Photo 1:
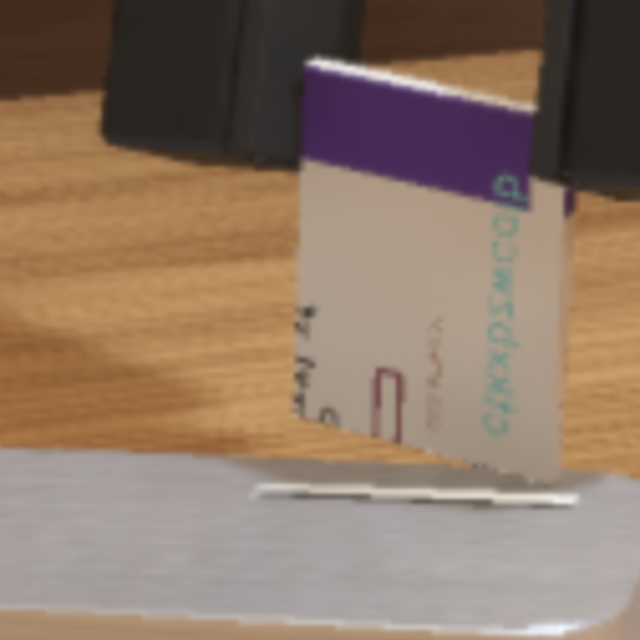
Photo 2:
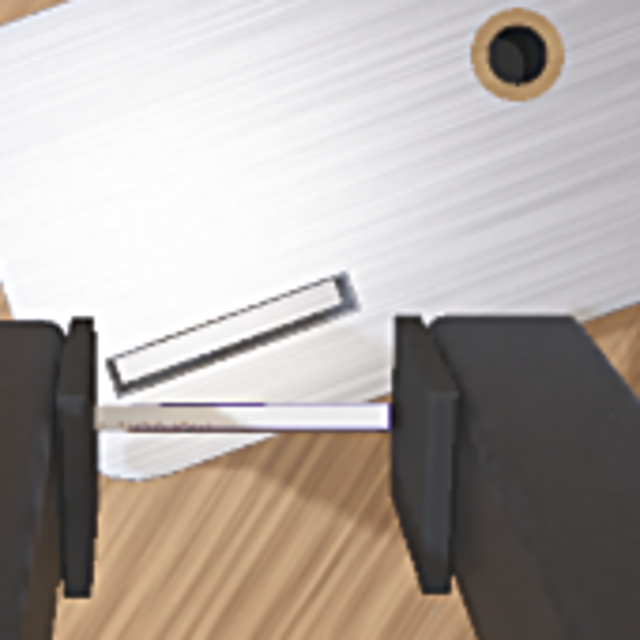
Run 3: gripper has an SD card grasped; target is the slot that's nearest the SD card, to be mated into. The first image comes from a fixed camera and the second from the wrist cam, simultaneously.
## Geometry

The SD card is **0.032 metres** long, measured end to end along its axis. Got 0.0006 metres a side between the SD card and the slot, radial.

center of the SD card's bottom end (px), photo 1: (424, 446)
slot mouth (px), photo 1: (412, 495)
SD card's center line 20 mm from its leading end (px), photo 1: (433, 225)
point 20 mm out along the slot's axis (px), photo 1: (406, 257)
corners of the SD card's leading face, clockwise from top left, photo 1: (292, 416), (304, 408), (560, 478), (549, 486)
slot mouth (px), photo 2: (232, 335)
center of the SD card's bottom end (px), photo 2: (269, 422)
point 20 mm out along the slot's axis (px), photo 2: (241, 347)
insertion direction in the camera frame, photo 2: [0.00, 0.00, 1.00]
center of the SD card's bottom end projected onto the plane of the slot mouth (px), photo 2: (268, 420)
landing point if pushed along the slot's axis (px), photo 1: (424, 468)

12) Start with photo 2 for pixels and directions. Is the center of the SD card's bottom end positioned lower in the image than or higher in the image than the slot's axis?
lower

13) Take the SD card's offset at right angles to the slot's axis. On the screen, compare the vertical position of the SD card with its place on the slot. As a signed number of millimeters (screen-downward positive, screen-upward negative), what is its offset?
+8.6 mm

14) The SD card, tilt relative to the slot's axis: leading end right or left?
right

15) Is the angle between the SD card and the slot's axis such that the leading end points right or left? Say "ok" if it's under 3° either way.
right

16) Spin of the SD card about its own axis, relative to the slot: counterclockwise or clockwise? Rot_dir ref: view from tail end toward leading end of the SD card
clockwise

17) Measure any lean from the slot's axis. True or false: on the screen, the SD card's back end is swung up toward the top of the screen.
True

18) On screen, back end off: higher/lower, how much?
Higher, 7°
